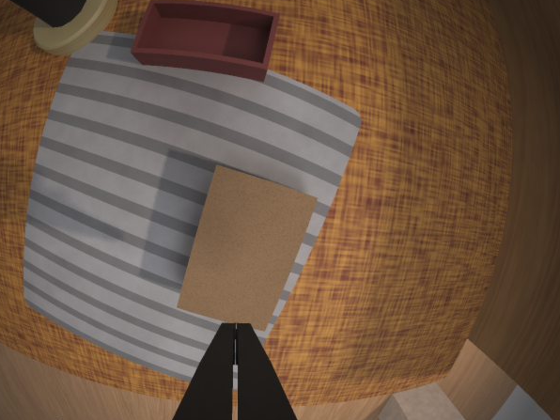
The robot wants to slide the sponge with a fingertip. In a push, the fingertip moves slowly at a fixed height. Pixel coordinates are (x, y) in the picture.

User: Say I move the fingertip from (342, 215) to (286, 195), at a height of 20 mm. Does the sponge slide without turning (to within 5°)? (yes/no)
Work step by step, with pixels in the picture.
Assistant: In the picture, it goes mostly left.
The center of mass is at (242, 250).
The push's line passes above the center of mass.
Pushing left, above the center of mass, turns it counterclockwise.
Answer: no
